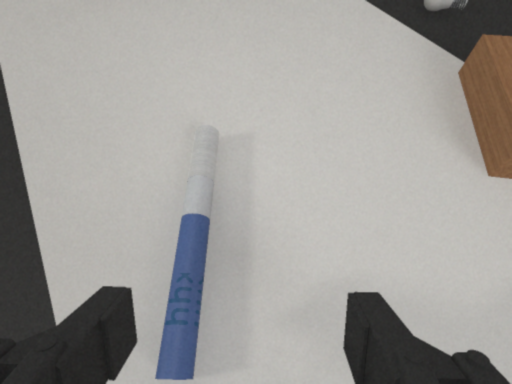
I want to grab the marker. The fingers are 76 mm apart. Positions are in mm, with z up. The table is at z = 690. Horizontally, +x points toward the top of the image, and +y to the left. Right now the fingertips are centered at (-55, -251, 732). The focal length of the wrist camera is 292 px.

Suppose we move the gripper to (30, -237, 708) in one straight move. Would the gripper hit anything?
No.
